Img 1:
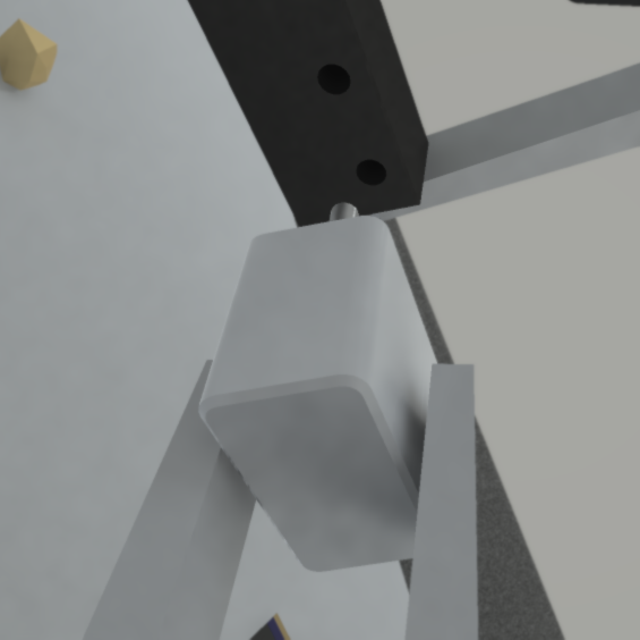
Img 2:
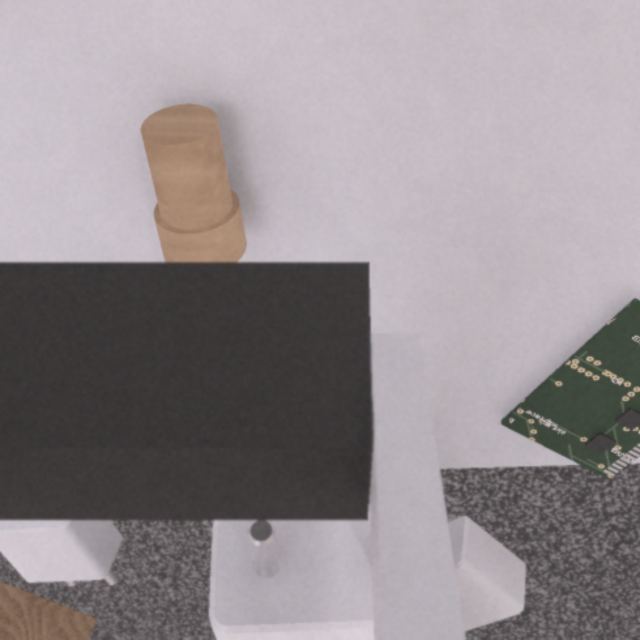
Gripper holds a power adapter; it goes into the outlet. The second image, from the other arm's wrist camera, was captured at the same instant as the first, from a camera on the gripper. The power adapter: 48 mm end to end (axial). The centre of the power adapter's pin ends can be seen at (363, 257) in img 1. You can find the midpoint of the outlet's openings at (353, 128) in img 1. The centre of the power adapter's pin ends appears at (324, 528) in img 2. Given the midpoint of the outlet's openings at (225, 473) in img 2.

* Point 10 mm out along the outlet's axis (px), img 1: (345, 157)
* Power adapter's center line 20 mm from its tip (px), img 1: (351, 338)
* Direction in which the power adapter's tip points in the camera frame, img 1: [-0.05, -0.67, 0.74]
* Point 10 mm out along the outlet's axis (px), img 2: (232, 500)
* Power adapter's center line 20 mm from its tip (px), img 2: (326, 573)
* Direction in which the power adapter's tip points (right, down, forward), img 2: [-0.01, -0.59, -0.81]
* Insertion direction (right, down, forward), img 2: [0.00, -0.56, -0.83]
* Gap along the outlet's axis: 2.1 cm
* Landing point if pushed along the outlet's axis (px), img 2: (322, 474)
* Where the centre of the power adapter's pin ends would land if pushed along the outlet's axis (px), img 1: (377, 187)
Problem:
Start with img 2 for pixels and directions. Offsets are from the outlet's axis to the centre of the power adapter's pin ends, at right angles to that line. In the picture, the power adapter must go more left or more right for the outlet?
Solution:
More left
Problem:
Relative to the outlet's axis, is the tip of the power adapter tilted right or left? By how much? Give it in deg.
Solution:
0 degrees
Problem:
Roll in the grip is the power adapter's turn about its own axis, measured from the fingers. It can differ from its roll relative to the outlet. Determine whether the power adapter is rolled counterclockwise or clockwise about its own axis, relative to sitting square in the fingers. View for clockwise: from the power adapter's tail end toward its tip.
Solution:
Counterclockwise
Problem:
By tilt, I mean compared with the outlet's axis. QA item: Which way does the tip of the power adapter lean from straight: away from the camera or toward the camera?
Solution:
The tip leans 2° away from the camera.
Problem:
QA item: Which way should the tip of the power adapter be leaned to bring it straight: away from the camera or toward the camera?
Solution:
The tip should be leaned 2° toward the camera.
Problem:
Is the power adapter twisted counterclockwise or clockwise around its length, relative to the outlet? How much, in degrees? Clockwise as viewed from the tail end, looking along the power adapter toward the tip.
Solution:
2 degrees clockwise
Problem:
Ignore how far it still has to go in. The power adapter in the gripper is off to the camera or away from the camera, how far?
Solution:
To the camera, 2 mm.
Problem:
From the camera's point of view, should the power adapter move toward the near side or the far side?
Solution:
Toward the far side.
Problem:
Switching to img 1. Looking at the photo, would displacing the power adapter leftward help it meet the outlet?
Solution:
Yes
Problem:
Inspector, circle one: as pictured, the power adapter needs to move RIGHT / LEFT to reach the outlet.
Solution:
Left
